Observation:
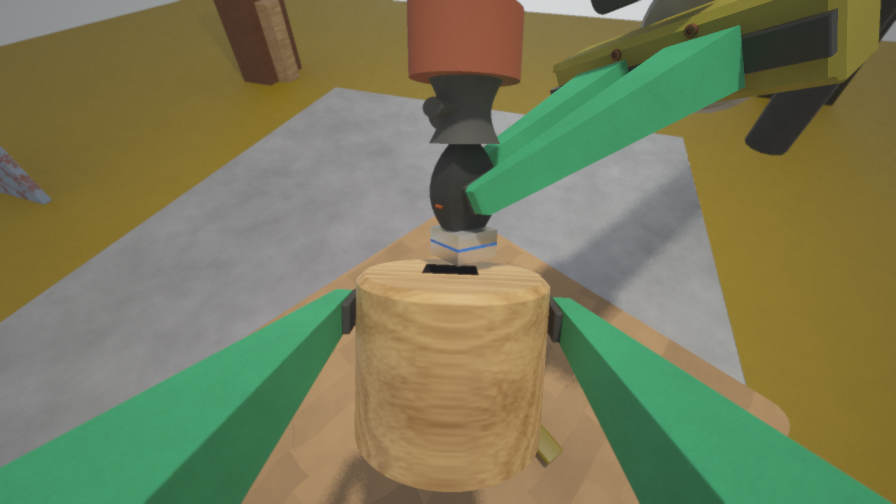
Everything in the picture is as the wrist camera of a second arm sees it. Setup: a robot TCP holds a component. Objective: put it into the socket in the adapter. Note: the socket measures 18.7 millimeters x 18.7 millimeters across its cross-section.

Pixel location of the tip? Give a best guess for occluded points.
x=463, y=256
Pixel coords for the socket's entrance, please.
x=450, y=269
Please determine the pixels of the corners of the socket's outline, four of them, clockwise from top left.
x=426, y=263, x=476, y=265, x=479, y=275, x=421, y=273
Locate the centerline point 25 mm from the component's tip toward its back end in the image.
x=464, y=185
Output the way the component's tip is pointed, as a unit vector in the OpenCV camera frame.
[-0.01, 0.96, 0.27]
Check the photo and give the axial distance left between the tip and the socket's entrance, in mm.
4.3 mm
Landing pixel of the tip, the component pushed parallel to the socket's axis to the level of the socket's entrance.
x=462, y=268
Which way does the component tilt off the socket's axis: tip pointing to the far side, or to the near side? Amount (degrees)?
far side, 10°
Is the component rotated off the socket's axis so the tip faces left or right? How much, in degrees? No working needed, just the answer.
right, 1°
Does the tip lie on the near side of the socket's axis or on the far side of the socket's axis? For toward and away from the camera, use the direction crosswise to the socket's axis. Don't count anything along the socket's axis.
far side
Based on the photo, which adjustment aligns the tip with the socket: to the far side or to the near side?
near side
